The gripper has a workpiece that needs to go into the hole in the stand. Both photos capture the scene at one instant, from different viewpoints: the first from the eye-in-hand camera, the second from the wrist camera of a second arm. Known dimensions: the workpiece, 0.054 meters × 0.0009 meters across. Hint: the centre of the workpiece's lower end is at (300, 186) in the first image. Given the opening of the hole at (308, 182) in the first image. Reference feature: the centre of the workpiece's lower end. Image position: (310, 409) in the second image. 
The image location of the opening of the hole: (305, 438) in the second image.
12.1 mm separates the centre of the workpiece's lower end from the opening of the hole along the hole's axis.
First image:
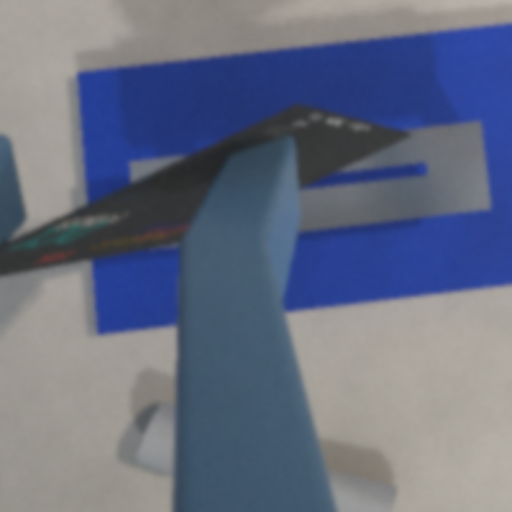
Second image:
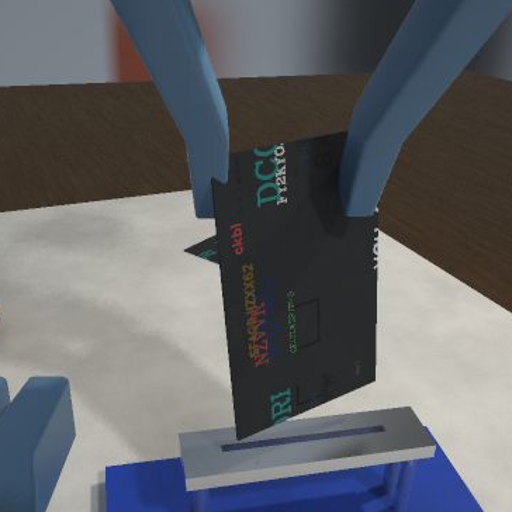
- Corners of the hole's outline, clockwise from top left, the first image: (187, 190), (426, 162), (427, 175), (188, 203)
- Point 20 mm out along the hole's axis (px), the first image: (291, 191)
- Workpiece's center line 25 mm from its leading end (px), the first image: (264, 189)
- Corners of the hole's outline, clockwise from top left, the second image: (220, 445), (382, 425), (386, 431), (222, 452)
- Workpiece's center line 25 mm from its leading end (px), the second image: (307, 341)
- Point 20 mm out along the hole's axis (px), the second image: (311, 389)
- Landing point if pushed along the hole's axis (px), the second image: (307, 437)
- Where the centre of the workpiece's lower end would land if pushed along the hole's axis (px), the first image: (310, 181)
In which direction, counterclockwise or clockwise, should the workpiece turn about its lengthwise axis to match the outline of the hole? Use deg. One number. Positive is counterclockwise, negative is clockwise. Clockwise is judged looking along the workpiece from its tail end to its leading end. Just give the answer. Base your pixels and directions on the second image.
-18.8
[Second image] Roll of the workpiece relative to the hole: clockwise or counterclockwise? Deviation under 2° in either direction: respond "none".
Counterclockwise
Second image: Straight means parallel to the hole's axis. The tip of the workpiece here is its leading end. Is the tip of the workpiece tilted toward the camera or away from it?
toward
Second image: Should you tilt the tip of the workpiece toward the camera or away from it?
away
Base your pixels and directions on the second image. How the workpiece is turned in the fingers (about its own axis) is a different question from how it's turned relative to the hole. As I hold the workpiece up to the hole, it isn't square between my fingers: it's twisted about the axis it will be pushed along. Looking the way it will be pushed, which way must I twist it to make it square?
Clockwise
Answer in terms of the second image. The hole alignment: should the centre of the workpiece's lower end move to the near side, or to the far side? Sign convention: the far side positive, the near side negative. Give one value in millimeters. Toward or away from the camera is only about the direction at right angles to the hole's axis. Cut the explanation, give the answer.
0
